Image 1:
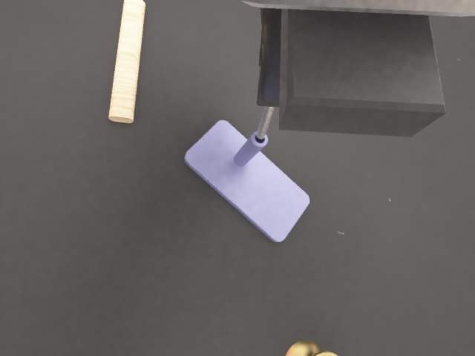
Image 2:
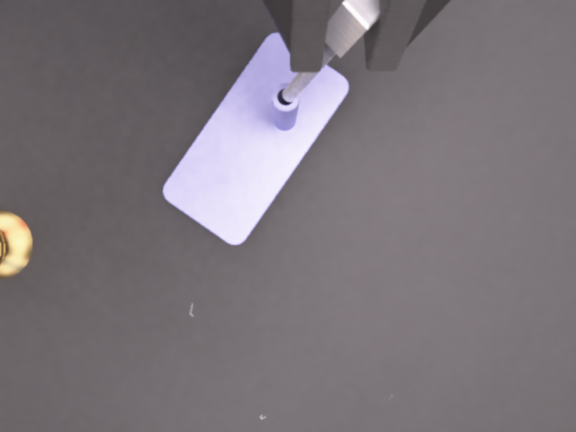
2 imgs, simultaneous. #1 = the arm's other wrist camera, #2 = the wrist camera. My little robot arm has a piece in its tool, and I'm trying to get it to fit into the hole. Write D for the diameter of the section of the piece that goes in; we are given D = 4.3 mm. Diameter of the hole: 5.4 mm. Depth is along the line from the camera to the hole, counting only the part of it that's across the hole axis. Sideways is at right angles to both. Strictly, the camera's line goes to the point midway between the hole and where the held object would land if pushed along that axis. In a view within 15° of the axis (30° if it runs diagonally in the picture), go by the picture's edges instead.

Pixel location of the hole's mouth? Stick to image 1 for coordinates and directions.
(260, 138)
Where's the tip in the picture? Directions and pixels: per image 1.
(260, 136)
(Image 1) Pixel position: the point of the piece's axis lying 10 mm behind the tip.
(264, 121)
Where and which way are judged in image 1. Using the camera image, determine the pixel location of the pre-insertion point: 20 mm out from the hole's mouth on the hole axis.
(276, 120)
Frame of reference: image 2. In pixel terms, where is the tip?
(288, 95)
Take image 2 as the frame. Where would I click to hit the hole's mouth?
(285, 96)
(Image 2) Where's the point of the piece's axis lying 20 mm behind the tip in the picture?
(313, 67)
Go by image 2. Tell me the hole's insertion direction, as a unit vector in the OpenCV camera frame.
[0.00, -0.01, 1.00]
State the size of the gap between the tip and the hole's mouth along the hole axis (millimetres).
1
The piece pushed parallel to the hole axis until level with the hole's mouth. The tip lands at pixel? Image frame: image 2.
(288, 96)
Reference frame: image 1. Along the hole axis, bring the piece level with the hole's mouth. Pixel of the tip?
(259, 137)
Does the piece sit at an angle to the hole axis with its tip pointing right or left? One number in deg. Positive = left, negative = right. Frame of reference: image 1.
-17
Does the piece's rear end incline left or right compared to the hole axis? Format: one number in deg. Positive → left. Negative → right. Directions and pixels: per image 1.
+17
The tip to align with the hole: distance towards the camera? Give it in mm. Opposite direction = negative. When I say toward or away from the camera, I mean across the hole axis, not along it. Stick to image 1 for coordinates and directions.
+1
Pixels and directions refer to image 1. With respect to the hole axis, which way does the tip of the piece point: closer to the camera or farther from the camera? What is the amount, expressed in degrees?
11° closer
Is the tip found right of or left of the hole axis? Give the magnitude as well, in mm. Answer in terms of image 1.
1 mm left
